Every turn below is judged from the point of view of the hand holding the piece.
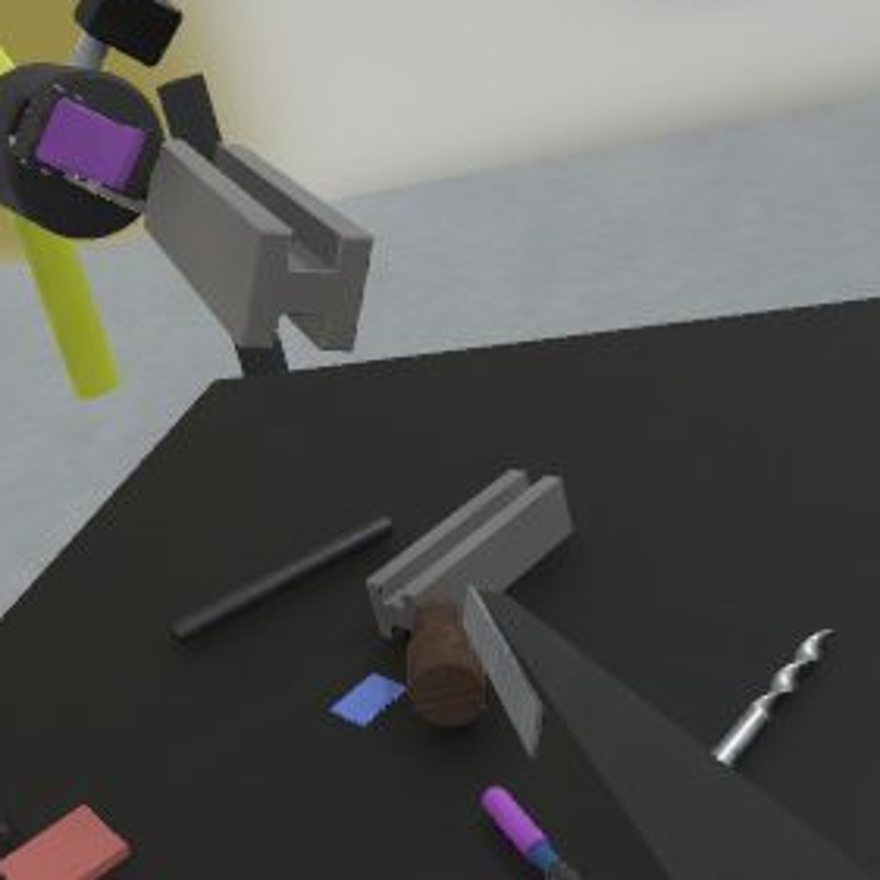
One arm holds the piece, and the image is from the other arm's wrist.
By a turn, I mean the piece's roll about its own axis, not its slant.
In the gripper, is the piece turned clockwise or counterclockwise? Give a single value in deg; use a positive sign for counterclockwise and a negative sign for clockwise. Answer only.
-21
